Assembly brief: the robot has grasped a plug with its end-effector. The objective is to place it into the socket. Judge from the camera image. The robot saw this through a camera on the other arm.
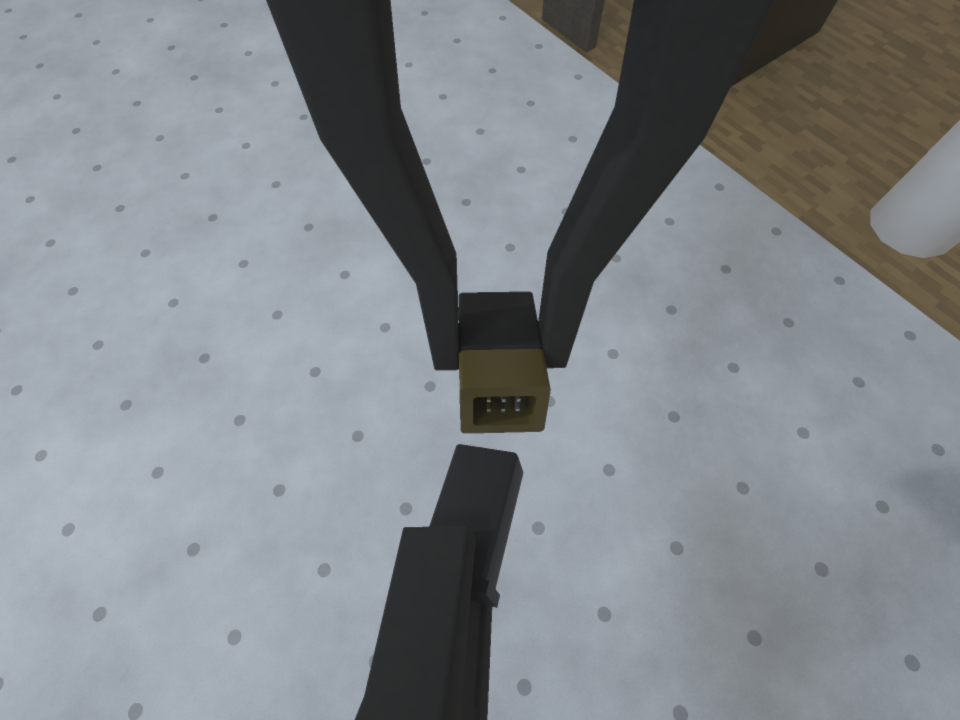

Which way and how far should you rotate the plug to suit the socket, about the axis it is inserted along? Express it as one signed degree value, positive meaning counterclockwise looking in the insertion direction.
-12°
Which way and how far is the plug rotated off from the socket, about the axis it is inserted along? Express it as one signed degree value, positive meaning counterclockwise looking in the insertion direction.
+12°
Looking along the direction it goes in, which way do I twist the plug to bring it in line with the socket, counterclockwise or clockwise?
Twist it 12° clockwise.
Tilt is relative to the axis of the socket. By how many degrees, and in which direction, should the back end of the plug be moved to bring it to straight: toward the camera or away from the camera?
9°, toward the camera
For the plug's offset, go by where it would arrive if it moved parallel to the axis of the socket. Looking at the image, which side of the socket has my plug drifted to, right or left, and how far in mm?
Left, 3 mm
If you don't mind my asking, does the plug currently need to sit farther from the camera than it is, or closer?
closer
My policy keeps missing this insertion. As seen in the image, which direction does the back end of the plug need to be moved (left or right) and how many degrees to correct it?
Right, 18 degrees
